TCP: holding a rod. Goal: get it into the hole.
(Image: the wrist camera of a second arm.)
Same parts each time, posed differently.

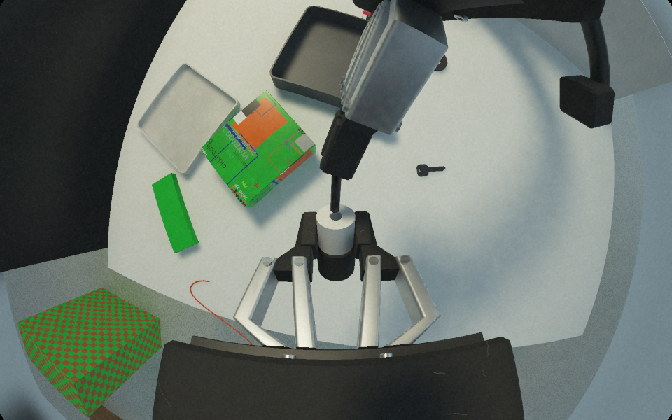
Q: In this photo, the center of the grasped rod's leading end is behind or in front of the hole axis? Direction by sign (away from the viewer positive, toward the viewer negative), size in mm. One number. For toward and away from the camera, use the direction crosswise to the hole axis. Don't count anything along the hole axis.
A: 0.4

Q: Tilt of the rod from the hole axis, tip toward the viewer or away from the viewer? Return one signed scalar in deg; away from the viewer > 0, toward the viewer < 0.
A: -5

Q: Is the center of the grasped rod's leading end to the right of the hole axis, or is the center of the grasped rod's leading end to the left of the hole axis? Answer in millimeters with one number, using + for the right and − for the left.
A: -0.5

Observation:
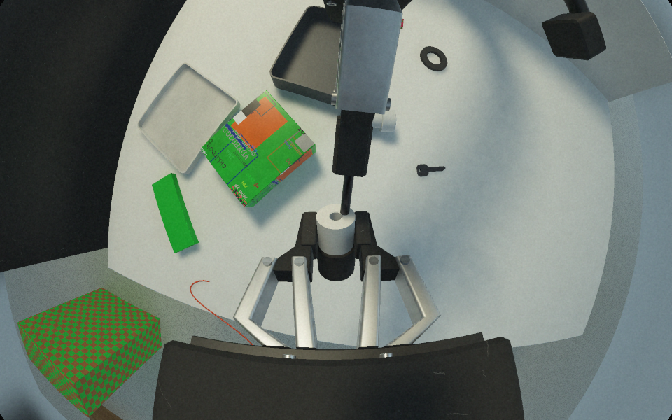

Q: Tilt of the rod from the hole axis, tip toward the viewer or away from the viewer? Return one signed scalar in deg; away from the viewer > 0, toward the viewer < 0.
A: -7

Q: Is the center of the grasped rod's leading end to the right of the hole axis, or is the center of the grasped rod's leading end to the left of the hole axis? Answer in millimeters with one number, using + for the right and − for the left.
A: 4.5

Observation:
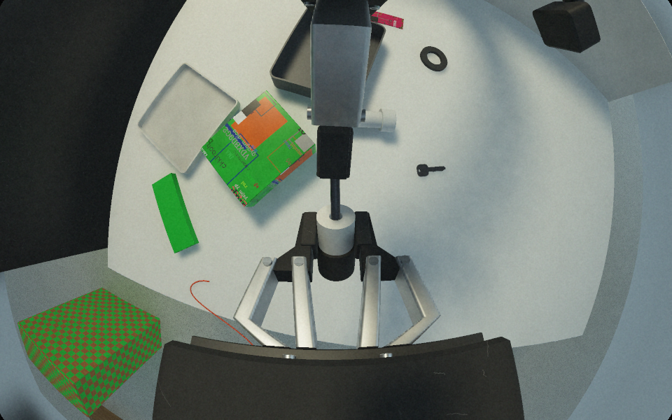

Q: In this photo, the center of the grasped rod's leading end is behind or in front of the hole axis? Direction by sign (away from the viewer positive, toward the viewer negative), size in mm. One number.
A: -3.7

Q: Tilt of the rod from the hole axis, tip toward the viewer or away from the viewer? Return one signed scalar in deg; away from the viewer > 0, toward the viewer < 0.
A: -22

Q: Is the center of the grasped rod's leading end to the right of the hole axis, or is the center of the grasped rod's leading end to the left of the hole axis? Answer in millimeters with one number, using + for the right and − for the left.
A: -0.1

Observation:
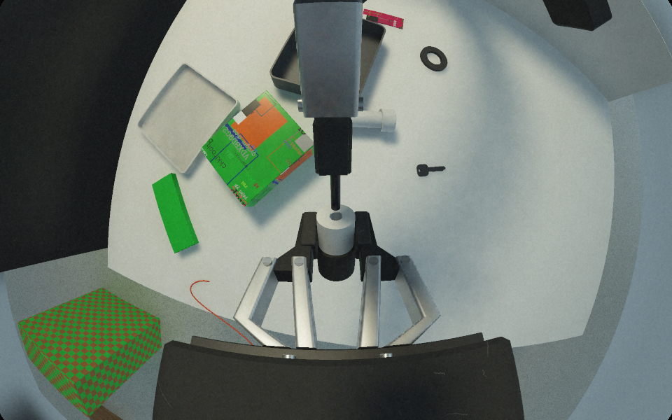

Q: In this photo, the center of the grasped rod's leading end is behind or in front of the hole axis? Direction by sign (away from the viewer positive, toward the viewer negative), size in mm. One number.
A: 0.0

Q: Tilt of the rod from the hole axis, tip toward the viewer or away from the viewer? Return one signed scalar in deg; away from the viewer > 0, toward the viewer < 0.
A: 0

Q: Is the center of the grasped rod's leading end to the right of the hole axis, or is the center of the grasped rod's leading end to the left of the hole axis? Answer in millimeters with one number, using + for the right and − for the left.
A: 0.0

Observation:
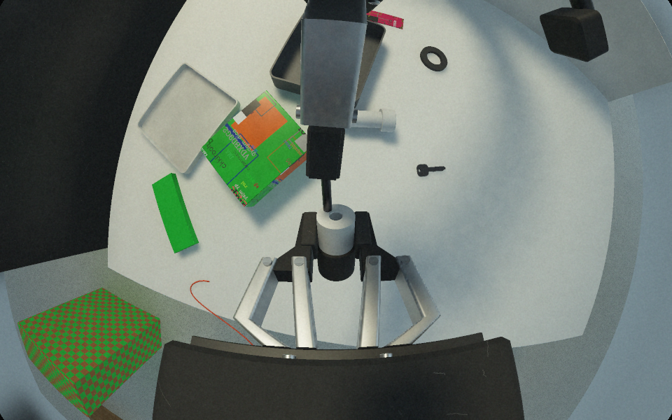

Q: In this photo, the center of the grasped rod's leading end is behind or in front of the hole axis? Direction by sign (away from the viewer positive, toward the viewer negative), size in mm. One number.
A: 3.7

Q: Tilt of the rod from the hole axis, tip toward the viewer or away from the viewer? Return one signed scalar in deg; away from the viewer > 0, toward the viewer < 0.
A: 0

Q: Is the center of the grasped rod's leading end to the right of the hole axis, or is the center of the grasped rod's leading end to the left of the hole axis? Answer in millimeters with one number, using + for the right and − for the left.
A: -4.1

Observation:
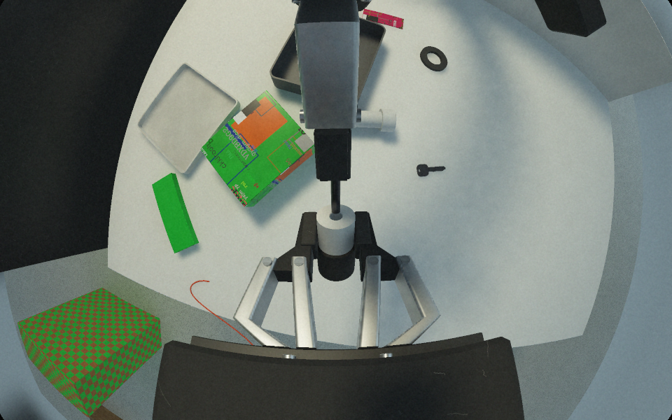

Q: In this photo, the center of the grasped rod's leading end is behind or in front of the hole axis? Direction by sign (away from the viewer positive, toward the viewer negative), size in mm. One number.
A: 3.1

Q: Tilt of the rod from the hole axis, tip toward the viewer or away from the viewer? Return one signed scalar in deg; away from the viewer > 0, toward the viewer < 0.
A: 0

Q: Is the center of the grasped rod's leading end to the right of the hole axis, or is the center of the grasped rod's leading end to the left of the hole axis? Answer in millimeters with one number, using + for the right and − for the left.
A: 0.0

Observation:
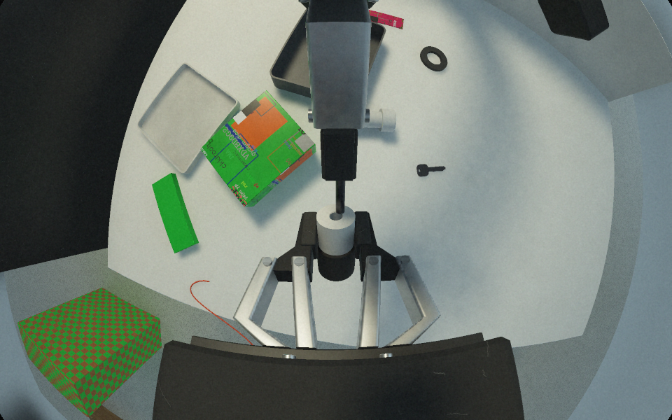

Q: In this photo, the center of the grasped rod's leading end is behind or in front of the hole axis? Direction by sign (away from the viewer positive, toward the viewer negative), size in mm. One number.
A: 2.8

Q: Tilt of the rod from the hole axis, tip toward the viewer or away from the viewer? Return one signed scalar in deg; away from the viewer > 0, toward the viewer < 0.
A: 0

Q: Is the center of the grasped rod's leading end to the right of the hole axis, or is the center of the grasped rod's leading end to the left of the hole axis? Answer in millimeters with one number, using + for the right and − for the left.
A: 2.3

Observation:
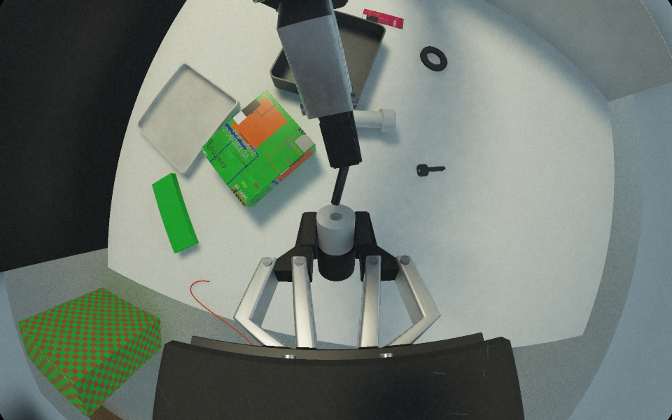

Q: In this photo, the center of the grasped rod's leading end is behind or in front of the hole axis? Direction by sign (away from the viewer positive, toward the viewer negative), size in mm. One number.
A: 4.5

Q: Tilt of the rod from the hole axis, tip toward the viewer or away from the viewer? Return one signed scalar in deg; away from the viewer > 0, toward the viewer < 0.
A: -15

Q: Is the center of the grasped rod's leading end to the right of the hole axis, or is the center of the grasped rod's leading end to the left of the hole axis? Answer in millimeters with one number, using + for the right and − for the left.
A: -0.4
